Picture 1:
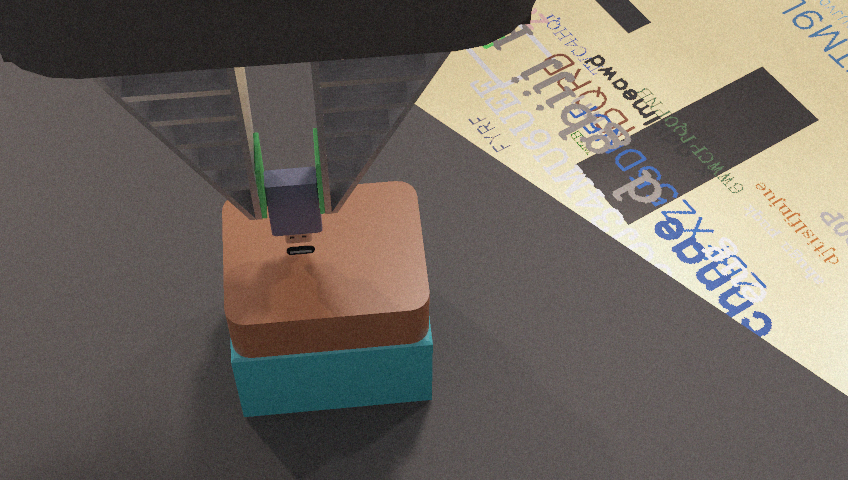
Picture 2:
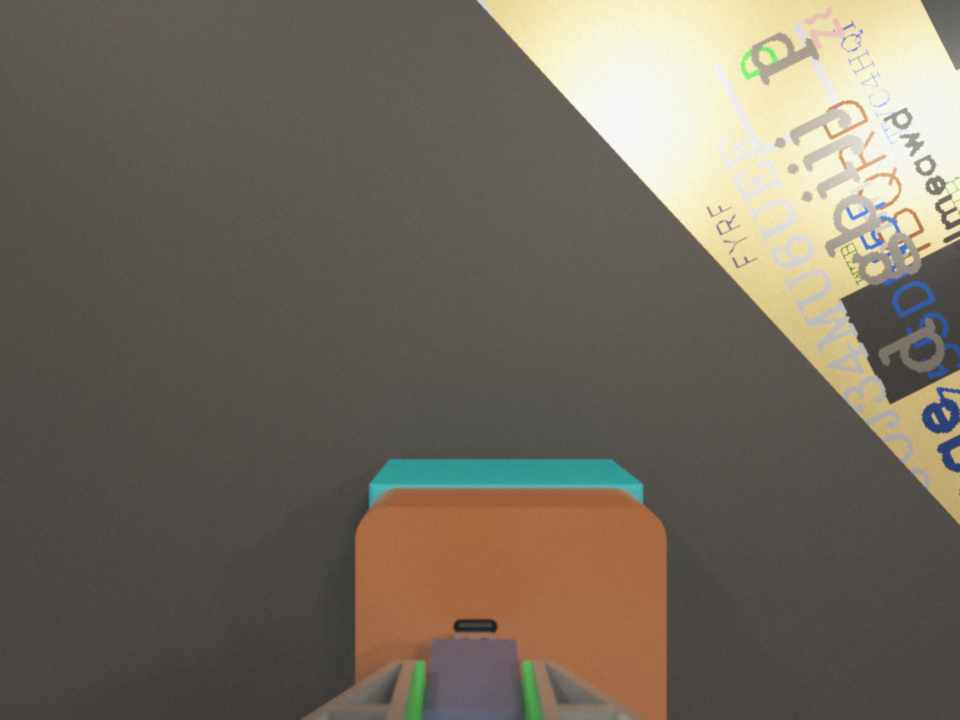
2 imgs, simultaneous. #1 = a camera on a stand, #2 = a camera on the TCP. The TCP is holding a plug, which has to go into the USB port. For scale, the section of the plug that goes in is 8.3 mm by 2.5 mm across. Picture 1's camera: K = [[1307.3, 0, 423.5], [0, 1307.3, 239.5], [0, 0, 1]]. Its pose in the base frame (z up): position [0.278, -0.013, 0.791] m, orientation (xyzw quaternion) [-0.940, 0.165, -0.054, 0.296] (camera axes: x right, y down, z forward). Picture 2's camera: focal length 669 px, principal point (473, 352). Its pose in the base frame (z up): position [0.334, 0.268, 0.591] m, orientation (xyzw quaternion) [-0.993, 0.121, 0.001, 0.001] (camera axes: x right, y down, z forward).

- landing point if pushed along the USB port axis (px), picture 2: (474, 626)
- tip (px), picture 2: (474, 638)
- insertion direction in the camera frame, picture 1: [0.00, 0.57, 0.82]
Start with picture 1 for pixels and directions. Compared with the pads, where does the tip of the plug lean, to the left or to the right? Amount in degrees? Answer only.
right, 0.5 degrees
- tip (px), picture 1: (298, 239)
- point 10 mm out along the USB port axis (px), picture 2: (475, 649)
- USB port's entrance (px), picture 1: (300, 250)
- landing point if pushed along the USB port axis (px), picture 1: (300, 250)
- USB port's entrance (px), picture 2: (475, 626)
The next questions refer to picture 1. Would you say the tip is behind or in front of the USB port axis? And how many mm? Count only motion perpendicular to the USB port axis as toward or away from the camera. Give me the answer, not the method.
0 mm
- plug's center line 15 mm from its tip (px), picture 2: (474, 676)
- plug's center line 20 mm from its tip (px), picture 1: (293, 200)
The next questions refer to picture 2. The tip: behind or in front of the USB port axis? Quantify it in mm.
0 mm
